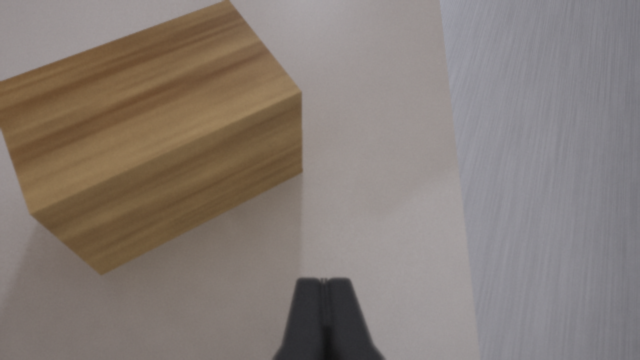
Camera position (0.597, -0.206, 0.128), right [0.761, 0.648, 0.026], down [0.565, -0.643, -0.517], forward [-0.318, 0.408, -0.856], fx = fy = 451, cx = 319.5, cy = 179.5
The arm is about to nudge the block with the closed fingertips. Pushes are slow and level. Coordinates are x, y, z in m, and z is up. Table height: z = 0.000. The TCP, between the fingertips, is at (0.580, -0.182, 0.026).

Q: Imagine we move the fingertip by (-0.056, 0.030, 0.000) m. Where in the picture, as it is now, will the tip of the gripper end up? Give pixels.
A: (243, 101)

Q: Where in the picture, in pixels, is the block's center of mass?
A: (165, 135)

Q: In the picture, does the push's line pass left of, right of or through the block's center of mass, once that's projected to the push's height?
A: Right of it

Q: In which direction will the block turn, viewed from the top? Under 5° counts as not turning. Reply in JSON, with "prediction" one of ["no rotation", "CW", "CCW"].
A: {"prediction": "CCW"}

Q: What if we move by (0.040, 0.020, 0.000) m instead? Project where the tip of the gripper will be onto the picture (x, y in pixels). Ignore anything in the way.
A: (521, 352)

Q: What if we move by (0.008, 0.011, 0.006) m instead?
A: (384, 279)
